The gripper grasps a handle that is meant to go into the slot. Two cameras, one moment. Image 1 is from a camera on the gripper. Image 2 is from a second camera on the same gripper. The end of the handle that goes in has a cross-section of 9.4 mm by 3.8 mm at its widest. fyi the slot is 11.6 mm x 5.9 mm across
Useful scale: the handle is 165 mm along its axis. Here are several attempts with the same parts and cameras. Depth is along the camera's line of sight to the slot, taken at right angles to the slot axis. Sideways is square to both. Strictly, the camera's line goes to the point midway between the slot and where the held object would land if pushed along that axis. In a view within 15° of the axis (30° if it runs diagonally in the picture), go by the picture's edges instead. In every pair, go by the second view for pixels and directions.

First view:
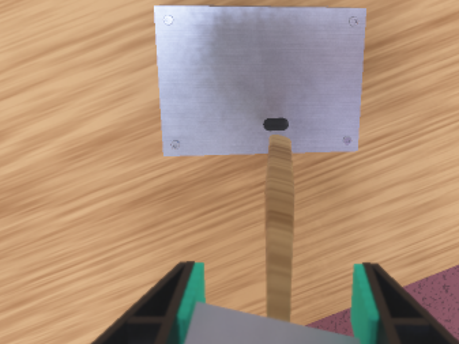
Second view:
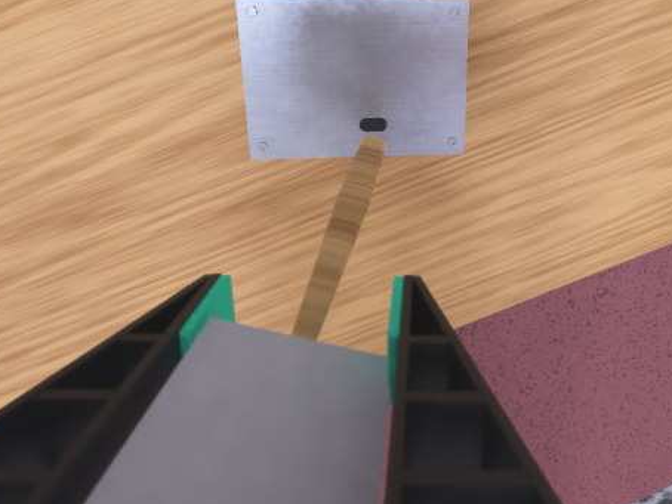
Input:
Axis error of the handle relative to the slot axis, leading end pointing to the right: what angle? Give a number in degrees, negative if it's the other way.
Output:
7
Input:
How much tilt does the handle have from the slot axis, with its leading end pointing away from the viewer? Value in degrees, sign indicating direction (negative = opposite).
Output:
1
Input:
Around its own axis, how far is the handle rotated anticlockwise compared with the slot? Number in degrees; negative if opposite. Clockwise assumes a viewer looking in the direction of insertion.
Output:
-14
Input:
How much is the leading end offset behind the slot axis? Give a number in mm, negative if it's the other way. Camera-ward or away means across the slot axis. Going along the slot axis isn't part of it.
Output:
3.0
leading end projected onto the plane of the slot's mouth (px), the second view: (374, 131)

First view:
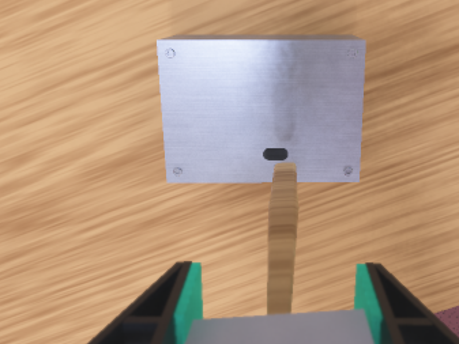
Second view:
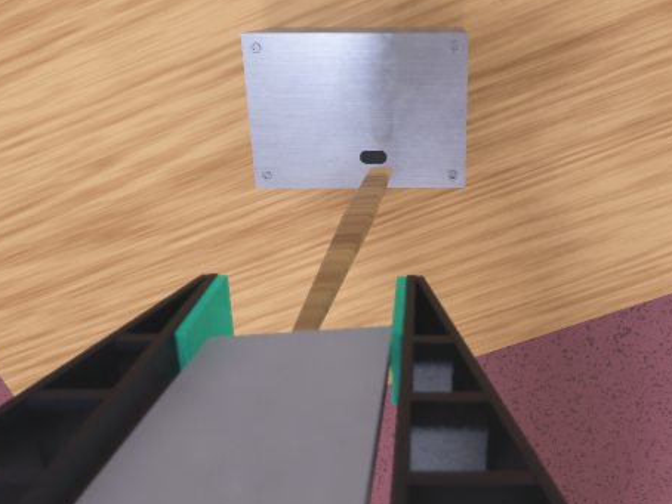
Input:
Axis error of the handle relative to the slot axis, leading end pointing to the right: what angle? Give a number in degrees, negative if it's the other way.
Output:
3
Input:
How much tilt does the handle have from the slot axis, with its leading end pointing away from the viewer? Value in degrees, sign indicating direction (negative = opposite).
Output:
5
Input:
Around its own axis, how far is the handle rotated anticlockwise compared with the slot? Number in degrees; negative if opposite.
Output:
4
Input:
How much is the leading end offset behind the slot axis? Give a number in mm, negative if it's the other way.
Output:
0.4
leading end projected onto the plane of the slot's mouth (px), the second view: (383, 161)

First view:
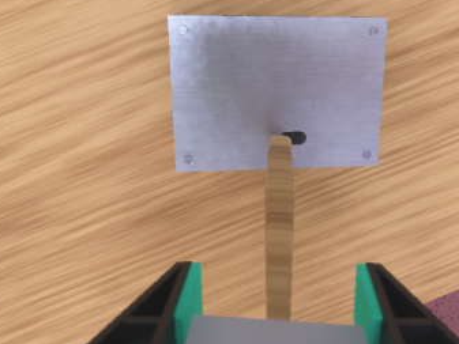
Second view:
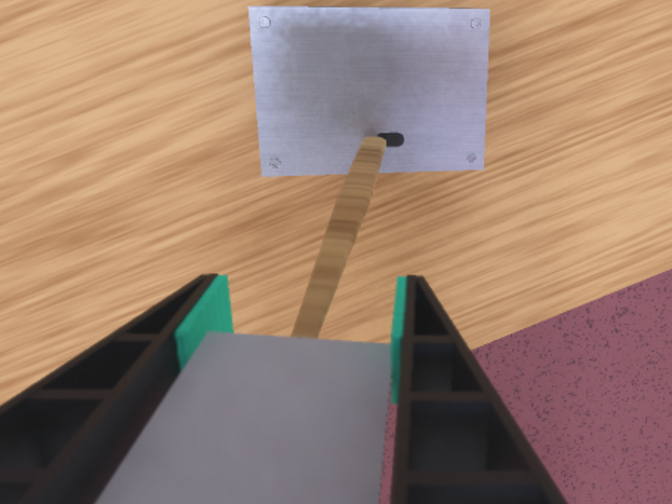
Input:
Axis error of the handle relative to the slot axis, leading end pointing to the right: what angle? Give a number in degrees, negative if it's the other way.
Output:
7
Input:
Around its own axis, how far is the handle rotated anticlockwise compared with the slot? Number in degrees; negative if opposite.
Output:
-4
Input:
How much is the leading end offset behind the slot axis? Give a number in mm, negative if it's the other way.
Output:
-1.3
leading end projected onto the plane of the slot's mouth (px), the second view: (375, 139)

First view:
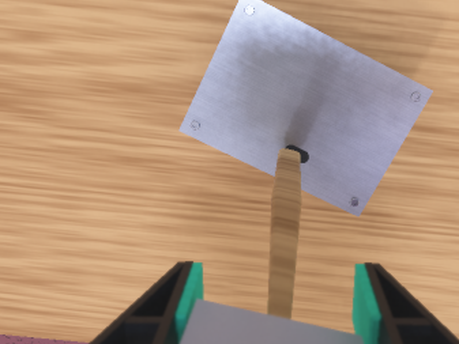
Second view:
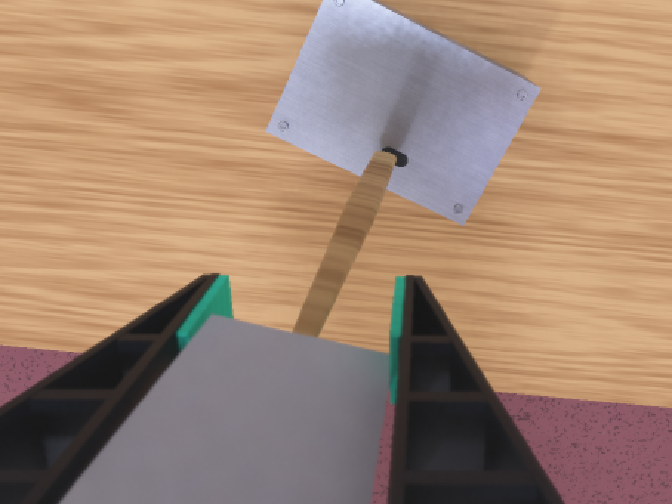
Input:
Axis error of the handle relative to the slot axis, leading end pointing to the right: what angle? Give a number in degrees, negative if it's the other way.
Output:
2
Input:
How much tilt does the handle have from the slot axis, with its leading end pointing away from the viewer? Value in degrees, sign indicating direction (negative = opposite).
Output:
2
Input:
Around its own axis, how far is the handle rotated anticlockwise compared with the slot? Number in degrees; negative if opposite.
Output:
14
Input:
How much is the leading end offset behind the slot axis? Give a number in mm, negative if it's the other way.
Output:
-0.5
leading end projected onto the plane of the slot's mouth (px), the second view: (386, 153)

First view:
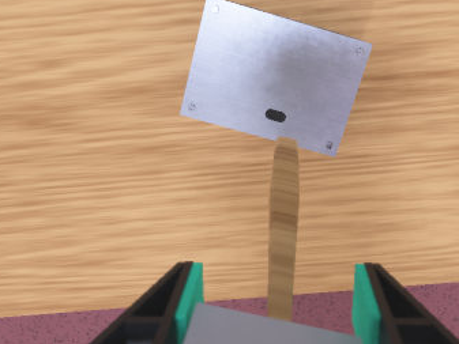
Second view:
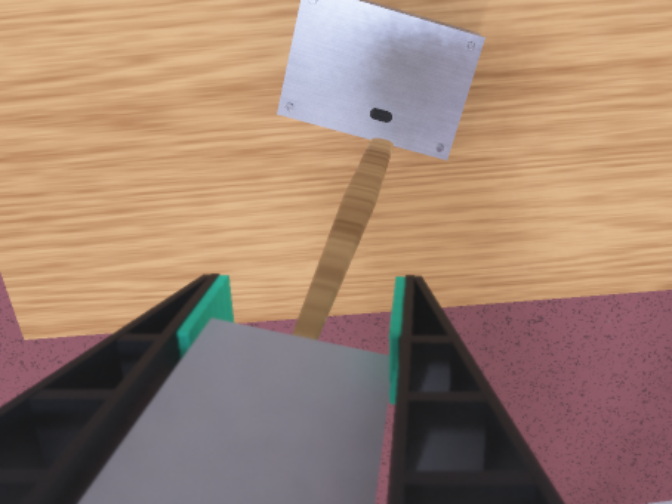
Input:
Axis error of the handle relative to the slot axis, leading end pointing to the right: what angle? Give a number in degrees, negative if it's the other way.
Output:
1
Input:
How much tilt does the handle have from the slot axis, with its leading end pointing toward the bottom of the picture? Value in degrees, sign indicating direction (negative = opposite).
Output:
0
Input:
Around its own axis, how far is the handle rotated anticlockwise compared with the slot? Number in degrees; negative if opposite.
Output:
3
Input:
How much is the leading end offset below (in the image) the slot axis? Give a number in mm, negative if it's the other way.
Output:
-2.2
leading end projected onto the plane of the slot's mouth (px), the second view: (392, 111)

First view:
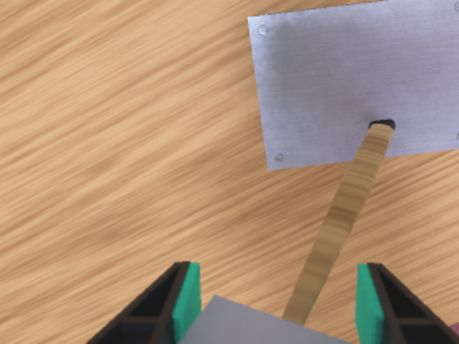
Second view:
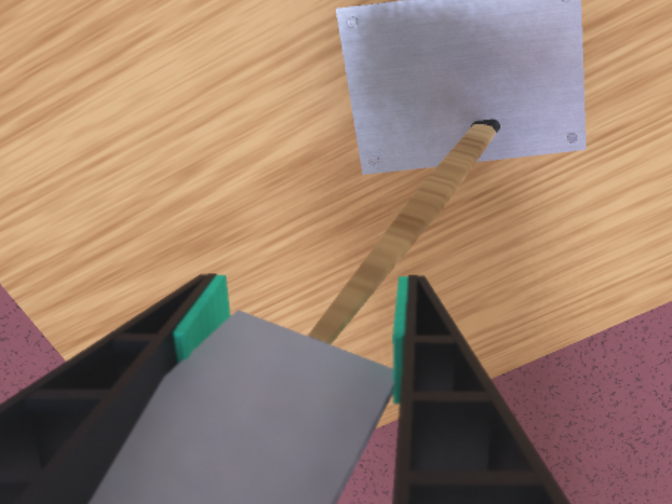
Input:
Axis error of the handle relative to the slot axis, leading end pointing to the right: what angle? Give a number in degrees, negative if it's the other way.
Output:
19
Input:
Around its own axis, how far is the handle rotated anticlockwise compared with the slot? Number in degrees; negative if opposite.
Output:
-16
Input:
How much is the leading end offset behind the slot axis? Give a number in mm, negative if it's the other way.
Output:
-0.8
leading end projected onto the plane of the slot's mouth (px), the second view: (484, 125)
